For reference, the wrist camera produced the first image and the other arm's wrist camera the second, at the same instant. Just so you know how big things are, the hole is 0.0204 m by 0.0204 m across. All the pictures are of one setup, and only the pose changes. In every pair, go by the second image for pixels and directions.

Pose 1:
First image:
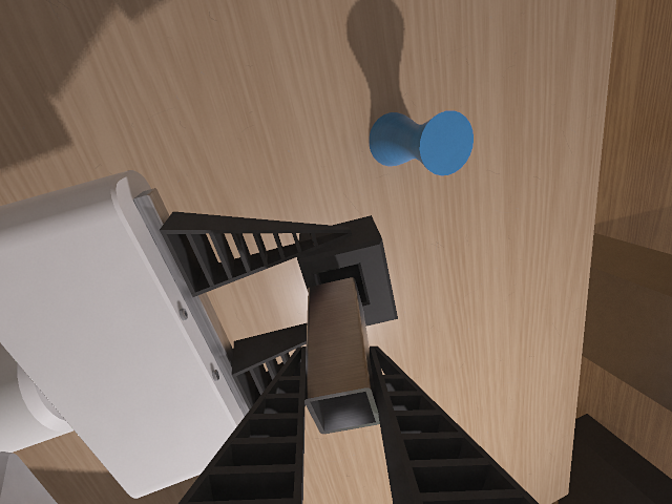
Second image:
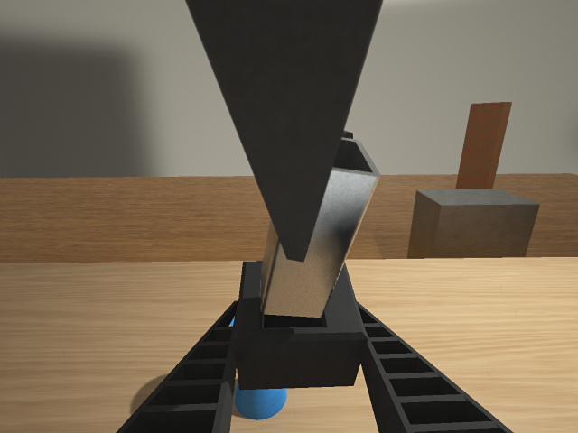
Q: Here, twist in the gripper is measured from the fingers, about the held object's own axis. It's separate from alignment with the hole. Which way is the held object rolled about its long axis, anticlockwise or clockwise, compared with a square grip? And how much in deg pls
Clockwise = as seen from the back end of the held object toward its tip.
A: 17° anticlockwise

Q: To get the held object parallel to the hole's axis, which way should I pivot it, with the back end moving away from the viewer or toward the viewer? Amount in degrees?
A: 2° away

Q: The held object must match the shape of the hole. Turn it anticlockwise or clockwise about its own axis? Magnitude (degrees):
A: 1° clockwise

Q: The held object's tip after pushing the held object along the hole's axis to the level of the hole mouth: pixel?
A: [289, 306]

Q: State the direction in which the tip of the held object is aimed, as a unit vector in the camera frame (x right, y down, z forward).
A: [-0.18, 0.79, 0.59]

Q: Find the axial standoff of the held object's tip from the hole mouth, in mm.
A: 8.4

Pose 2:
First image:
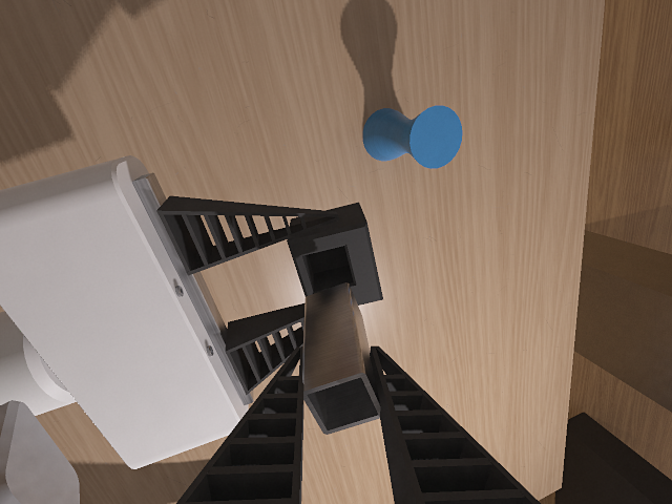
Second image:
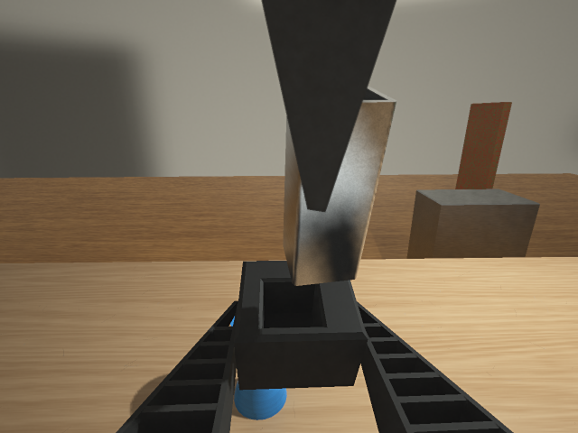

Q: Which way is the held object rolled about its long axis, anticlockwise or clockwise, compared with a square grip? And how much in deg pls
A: 23° anticlockwise

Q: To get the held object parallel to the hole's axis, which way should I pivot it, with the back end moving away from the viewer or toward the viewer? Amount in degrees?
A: 0°

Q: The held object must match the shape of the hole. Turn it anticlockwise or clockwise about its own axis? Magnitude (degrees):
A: 7° clockwise

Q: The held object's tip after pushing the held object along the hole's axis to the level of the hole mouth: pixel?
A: [312, 301]

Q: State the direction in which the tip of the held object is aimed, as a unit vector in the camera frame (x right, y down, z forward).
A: [-0.03, 0.83, 0.56]

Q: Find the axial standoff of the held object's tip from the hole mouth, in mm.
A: 20.0

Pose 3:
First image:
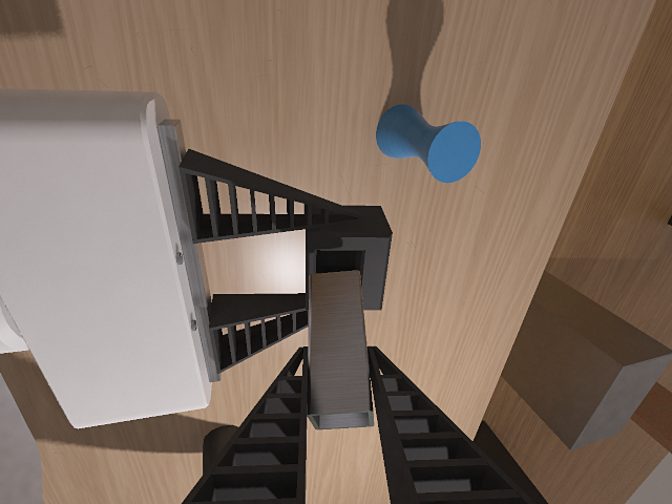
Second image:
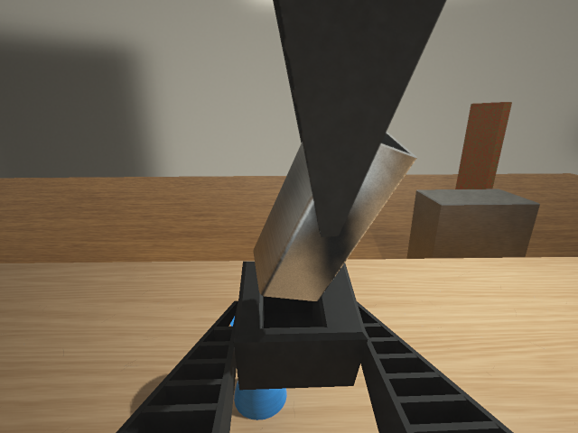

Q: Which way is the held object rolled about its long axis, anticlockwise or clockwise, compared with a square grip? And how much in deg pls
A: 9° anticlockwise

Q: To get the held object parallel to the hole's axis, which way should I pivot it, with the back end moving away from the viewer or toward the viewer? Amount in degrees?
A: 2° toward

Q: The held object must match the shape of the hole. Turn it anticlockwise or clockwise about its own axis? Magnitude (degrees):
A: 9° clockwise

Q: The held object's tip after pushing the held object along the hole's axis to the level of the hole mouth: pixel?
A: [283, 305]

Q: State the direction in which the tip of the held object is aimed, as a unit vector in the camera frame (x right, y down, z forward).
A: [-0.38, 0.77, 0.51]

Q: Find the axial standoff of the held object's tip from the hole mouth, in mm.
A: 15.5

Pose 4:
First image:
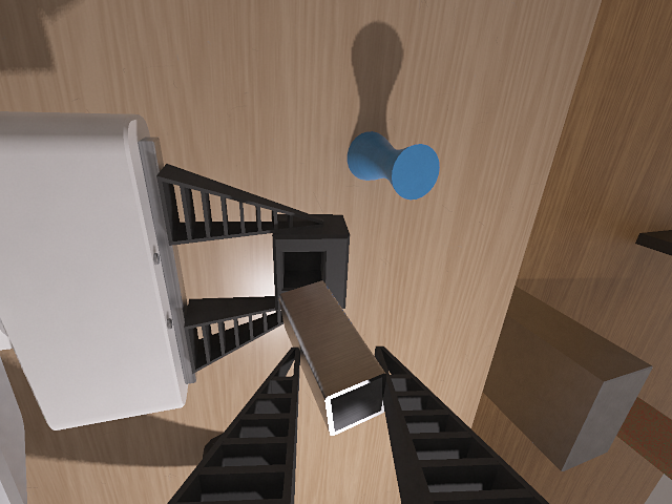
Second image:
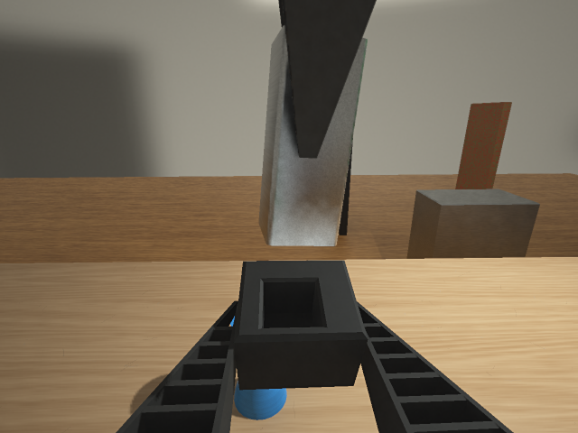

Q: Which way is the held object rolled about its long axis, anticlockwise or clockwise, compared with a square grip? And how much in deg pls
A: 7° anticlockwise

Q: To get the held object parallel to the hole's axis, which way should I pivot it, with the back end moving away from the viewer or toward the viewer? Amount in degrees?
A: 18° toward

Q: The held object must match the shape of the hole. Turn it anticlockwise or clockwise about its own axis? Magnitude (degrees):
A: 8° clockwise

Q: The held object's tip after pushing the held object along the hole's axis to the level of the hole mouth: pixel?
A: [291, 301]

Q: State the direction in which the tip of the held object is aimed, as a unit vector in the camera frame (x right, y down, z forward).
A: [-0.10, 0.95, 0.28]

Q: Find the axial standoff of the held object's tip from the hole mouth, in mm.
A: 30.8

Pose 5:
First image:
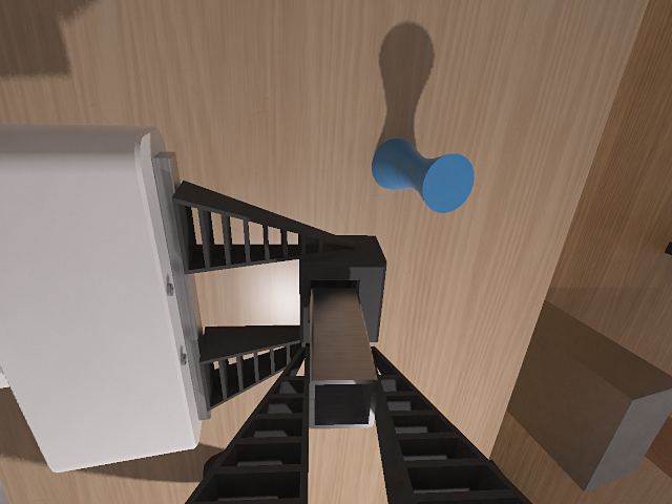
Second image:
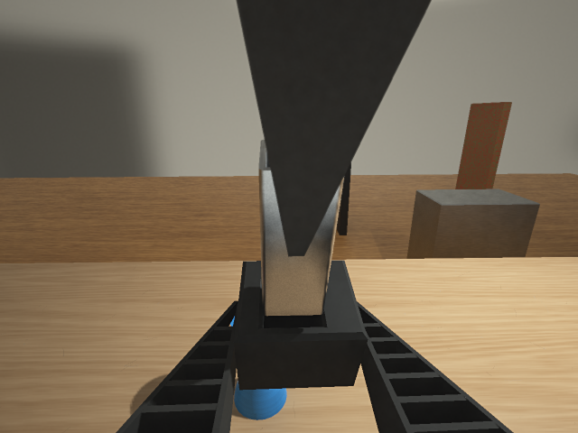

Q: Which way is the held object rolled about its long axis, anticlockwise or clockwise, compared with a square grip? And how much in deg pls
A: 0°

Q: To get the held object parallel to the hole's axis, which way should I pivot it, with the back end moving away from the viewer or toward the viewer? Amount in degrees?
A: 0°

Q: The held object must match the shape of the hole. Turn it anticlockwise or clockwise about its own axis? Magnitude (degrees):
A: 0°

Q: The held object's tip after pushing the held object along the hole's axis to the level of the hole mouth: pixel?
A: [291, 300]

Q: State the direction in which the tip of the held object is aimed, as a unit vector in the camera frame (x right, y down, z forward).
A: [-0.03, 0.83, 0.56]

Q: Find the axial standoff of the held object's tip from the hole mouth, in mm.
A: 5.0

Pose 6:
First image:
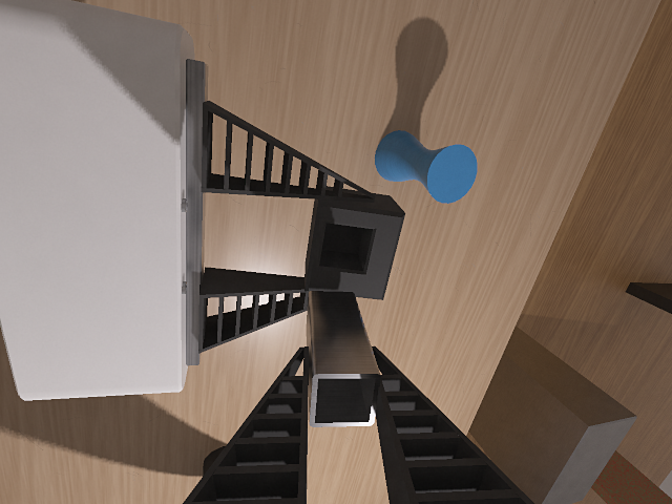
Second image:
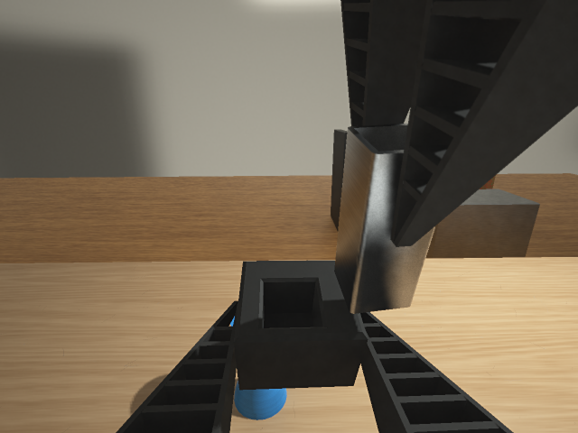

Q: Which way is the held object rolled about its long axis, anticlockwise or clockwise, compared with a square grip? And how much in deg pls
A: 3° clockwise

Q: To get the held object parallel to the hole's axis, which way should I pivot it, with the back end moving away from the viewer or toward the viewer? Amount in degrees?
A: 0°

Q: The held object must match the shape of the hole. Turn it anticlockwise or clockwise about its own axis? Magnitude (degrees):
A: 5° clockwise

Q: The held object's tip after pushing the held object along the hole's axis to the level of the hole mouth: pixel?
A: [364, 307]

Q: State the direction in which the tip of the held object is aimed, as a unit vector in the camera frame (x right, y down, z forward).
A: [0.02, 0.84, 0.55]

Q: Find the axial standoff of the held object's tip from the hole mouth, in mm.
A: 10.7
